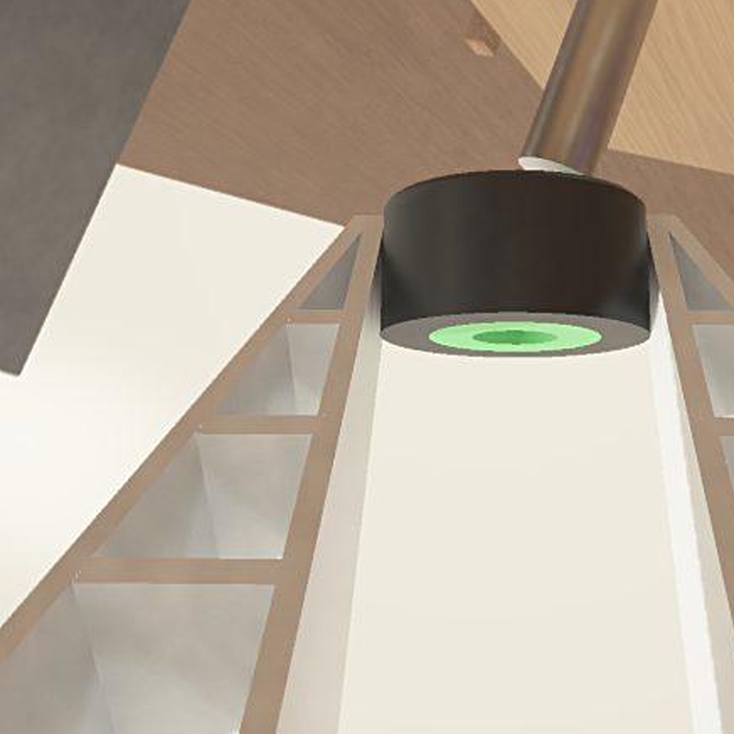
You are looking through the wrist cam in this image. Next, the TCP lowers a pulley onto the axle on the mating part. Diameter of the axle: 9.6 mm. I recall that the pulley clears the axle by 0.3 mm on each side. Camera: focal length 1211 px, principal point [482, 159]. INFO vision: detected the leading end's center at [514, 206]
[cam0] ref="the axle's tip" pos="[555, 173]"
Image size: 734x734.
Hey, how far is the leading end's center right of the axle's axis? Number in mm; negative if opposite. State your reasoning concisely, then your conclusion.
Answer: Leading end at [514, 206], axle at [555, 173]
Gap along the axis ≈ 5.2 mm
Pushed straight on, it lands at [528, 167]
Its miss has a component of 27.6 px left
Scale that way ≈ 8.24 px/mm
Offset = 27.6 / 8.24 = 3.3 mm
Answer: -3.3
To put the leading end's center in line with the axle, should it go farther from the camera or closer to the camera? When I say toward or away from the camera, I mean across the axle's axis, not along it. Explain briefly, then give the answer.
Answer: Leading end at [514, 206], axle at [555, 173]
Gap along the axis ≈ 5.2 mm
Pushed straight on, it lands at [528, 167]
Its miss has a component of 3.4 px farther from the camera
Scale that way ≈ 2.07 px/mm
Offset = 3.4 / 2.07 = 1.6 mm
Answer: Closer
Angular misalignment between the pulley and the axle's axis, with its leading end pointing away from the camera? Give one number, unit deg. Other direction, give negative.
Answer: 4
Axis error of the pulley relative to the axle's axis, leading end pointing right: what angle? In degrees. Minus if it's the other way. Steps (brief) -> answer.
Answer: Leading end at [514, 206]
10 mm back along its center line: [514, 287]
If it were straight, that would be at [486, 283]
The difference has a component of 27.8 px right
At about 8.42 px/mm, that's 27.8 / 8.42 = 3.3 mm
Its rear end leans asin(3.3 / 10) = 19° that way, so its leading end points left
Answer: -19
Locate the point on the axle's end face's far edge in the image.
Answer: [552, 182]
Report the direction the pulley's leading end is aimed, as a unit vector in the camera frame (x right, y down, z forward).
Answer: [0.01, -0.95, 0.31]
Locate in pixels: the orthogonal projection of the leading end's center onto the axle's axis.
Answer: [541, 213]
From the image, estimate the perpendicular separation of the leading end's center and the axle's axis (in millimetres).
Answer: 3.7 mm
